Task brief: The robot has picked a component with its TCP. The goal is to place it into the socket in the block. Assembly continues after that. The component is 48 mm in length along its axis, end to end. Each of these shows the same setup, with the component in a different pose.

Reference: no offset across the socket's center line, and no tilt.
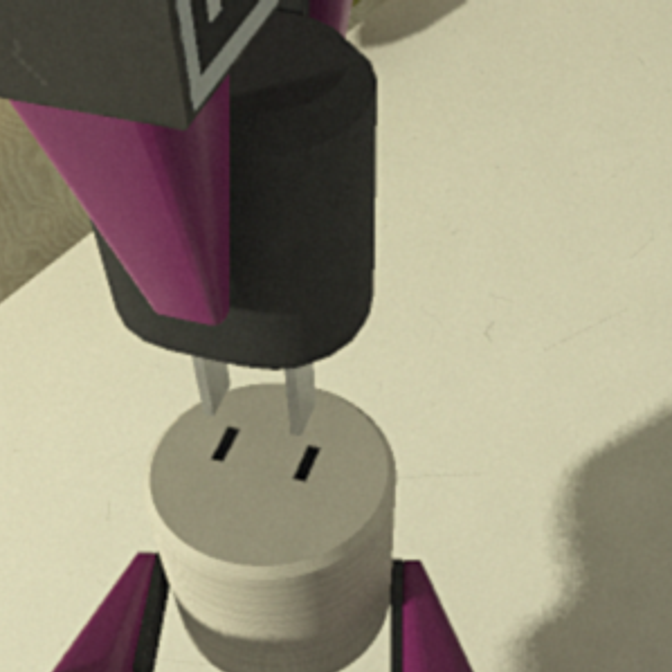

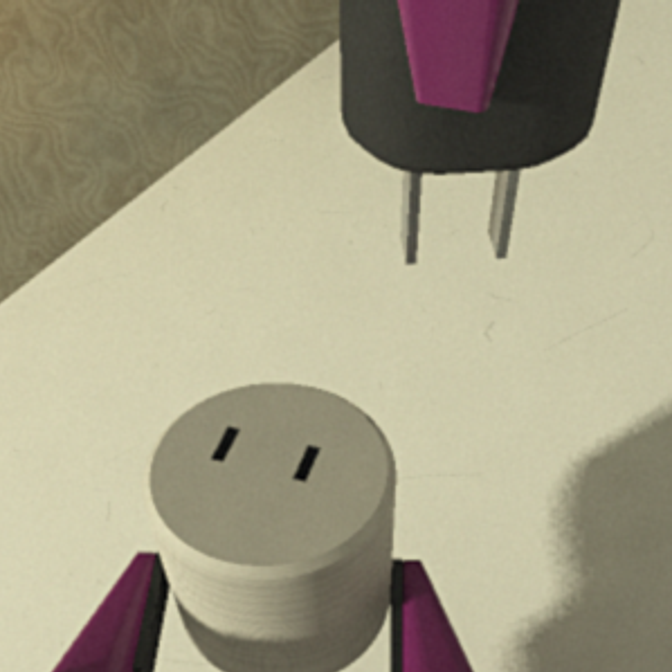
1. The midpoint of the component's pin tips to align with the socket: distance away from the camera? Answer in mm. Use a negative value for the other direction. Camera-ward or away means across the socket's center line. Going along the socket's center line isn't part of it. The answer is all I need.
-21.2
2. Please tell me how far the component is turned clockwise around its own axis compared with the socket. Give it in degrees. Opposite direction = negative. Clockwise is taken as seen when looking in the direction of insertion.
-23
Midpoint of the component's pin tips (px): [452, 249]
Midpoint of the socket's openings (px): [265, 453]
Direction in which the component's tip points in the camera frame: [0.00, 0.56, 0.83]

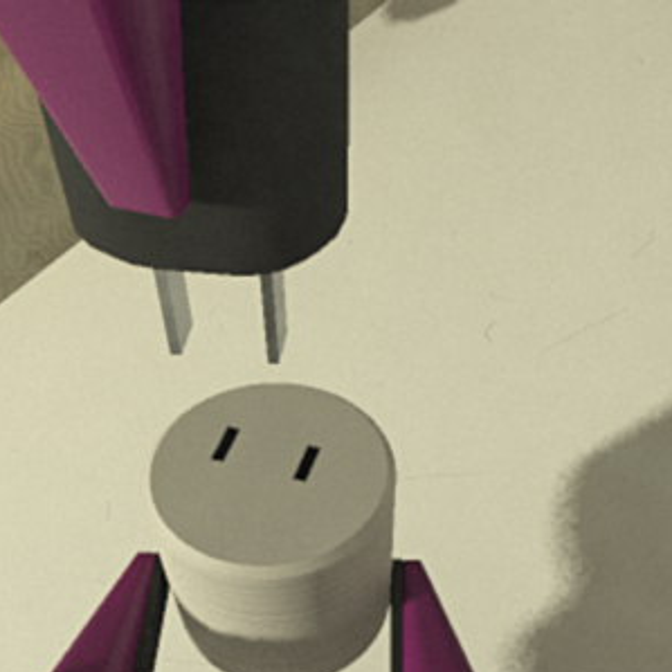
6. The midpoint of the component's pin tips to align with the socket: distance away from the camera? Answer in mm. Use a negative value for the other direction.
-2.6
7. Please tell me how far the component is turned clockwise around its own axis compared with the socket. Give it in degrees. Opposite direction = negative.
-10
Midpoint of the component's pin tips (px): [229, 345]
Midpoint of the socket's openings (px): [265, 453]
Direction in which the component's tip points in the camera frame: [-0.01, 0.60, 0.80]

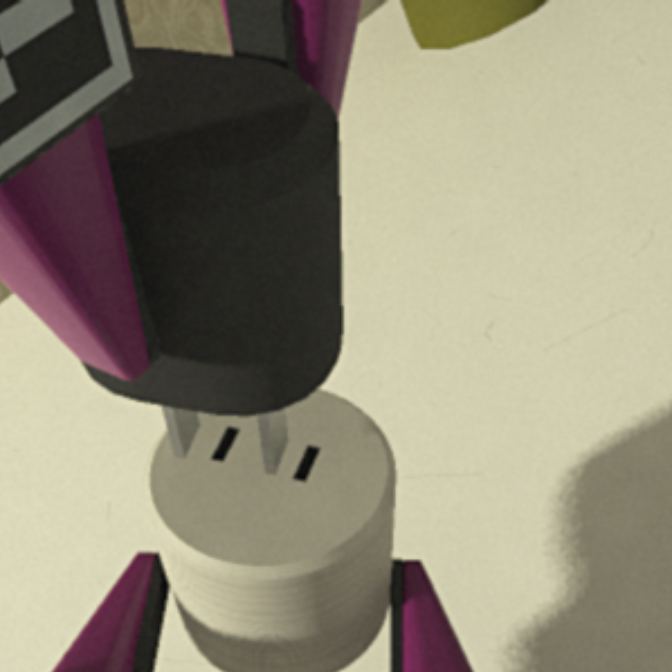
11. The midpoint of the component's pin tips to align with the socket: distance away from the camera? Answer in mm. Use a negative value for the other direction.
+5.1
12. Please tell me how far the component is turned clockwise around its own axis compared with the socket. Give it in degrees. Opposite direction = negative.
-4
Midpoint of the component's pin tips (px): [232, 450]
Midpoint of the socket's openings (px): [265, 453]
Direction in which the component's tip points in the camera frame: [0.00, 0.57, 0.82]
